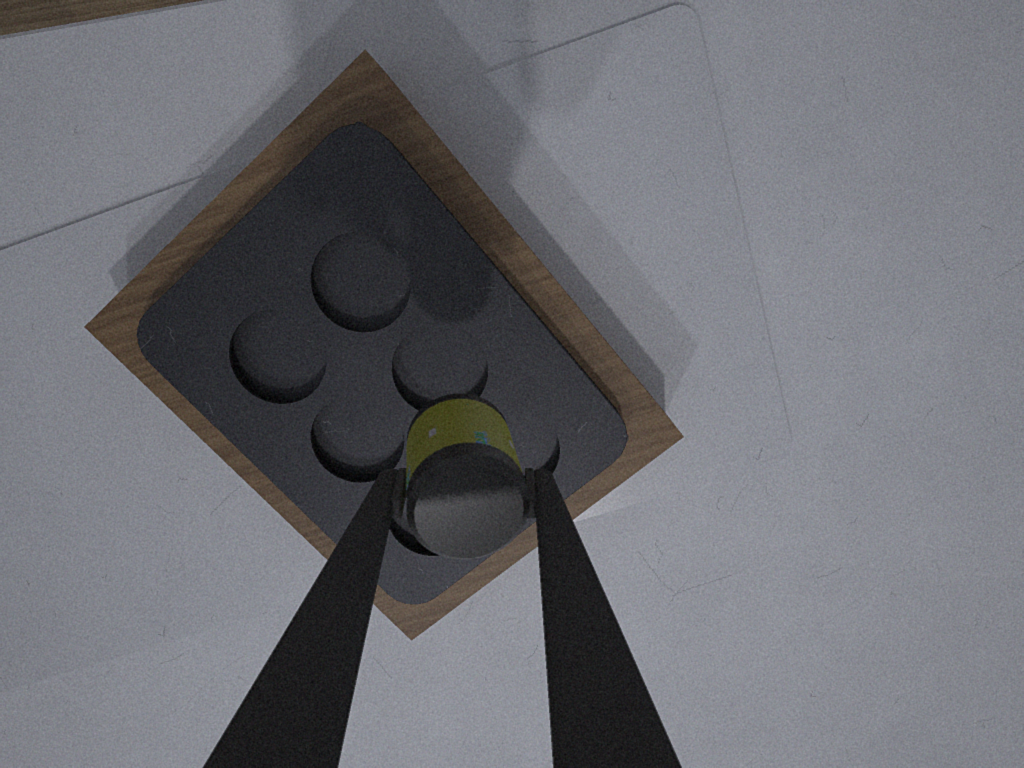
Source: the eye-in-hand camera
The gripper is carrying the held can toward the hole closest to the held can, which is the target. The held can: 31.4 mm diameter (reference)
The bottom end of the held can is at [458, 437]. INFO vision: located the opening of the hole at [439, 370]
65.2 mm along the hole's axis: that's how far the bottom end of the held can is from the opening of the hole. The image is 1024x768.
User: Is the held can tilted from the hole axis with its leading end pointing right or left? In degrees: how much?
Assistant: Left, 9 deg
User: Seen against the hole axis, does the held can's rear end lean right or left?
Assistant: Right
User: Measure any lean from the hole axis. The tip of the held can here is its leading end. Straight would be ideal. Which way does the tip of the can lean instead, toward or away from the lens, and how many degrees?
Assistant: Toward the lens, 5°
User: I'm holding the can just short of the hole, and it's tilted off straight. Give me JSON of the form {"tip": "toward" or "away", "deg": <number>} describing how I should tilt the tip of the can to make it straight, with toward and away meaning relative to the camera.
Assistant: {"tip": "away", "deg": 5}
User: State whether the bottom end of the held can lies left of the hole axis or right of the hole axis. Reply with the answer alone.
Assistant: Right
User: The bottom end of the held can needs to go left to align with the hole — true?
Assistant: Yes
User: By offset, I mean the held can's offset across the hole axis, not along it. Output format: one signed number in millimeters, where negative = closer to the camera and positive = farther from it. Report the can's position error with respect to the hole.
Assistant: 0.8
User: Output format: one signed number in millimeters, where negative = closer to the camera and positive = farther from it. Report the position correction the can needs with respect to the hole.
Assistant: -0.8
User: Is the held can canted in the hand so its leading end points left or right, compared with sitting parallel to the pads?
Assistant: Left
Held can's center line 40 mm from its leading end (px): [469, 510]
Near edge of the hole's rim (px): [451, 324]
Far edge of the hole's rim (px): [428, 414]
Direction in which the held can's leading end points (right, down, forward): [-0.13, -0.39, 0.91]
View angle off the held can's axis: 28 deg
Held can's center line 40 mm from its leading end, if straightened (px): [447, 494]
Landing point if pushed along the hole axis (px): [468, 380]
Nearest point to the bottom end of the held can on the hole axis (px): [420, 424]
